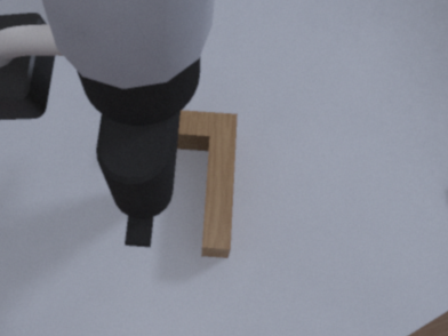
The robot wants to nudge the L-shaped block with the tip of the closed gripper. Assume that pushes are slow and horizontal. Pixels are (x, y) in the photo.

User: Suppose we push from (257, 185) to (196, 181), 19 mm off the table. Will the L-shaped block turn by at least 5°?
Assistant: Yes
